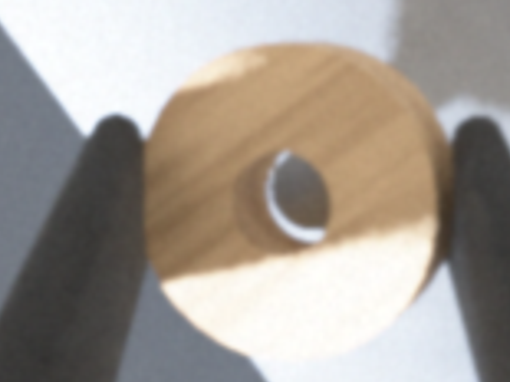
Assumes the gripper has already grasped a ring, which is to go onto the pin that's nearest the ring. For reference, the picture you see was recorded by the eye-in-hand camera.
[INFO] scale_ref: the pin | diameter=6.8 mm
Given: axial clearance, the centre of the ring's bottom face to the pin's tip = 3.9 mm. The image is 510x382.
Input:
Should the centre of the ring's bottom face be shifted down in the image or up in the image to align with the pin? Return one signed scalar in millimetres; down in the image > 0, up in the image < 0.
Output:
0.3
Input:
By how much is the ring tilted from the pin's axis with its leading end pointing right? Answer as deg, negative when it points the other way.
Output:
20
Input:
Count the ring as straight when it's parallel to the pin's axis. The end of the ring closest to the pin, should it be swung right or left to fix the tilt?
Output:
It should be swung left.
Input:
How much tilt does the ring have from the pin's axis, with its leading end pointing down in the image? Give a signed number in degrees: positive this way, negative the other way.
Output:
1
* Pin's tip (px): (313,188)
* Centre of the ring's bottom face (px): (314,192)
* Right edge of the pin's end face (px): (356,188)
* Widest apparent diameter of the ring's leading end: 299 px
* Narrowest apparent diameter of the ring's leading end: 279 px
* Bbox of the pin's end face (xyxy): [270, 146, 356, 231]
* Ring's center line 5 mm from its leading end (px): (292,200)
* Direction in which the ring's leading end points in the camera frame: [0.30, -0.16, 0.94]
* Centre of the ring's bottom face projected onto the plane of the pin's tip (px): (313,185)
